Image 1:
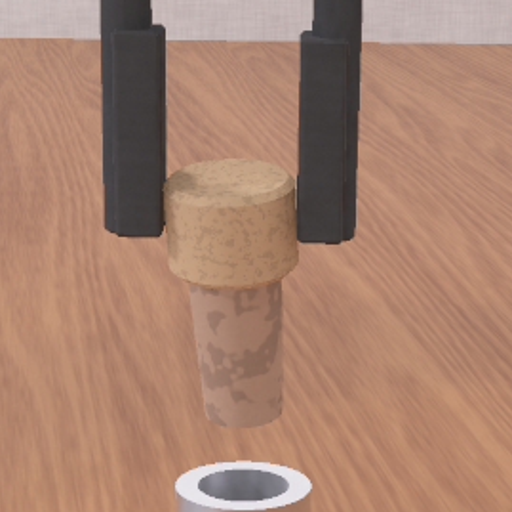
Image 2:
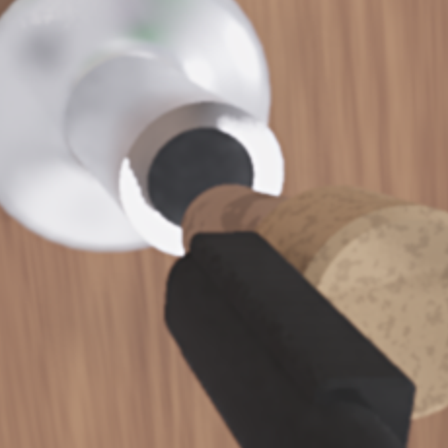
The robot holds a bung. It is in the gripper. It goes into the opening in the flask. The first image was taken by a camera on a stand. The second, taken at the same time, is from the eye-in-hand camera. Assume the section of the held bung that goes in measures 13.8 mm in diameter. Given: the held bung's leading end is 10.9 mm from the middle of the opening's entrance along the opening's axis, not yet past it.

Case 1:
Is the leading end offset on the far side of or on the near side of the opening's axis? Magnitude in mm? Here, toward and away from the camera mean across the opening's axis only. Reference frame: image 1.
far side, 3.7 mm

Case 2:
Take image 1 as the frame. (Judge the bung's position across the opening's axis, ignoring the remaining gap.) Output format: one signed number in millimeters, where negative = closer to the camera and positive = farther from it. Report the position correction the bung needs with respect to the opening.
-3.7

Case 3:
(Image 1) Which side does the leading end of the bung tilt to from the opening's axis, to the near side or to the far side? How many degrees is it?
far side, 8°

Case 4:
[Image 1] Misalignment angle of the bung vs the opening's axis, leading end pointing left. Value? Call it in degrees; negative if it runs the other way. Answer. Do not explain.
-3
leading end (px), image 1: [244, 410]
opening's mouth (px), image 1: [243, 484]
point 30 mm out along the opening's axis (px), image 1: [243, 297]
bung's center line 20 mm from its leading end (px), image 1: [236, 290]
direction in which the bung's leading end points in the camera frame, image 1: [0.00, 0.86, 0.51]
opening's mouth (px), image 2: [201, 179]
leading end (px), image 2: [228, 233]
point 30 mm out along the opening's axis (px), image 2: [295, 260]
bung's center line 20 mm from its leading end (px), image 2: [308, 271]
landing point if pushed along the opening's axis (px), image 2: [199, 206]
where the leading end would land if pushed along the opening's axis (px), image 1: [244, 476]

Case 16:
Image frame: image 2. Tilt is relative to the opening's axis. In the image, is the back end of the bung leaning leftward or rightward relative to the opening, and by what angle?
Rightward, 3°

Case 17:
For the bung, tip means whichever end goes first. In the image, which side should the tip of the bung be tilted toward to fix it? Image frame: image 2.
Right
